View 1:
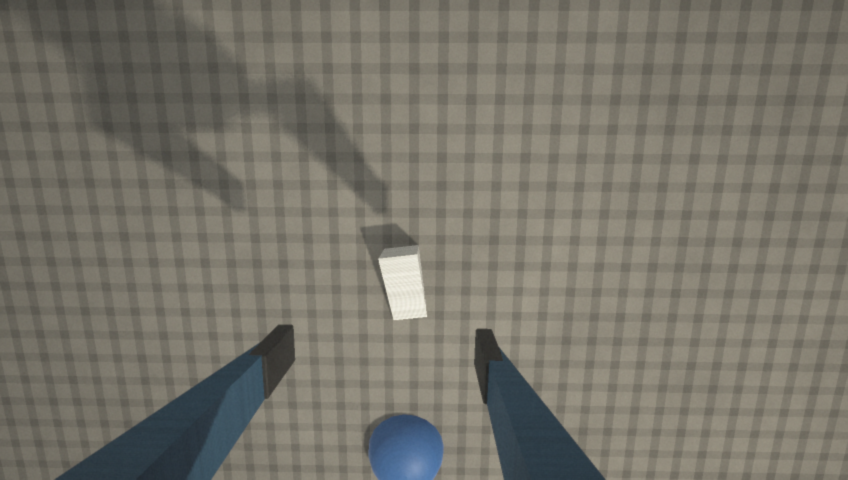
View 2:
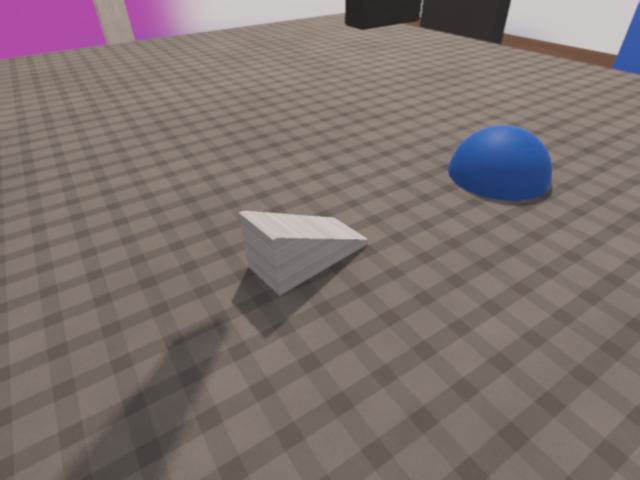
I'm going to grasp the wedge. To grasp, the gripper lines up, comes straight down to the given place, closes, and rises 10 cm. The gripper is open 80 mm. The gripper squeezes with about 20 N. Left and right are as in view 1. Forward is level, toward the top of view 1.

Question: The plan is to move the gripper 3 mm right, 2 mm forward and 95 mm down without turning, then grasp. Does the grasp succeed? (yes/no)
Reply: yes

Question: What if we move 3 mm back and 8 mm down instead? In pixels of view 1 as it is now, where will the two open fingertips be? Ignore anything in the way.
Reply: (301, 341) and (473, 344)
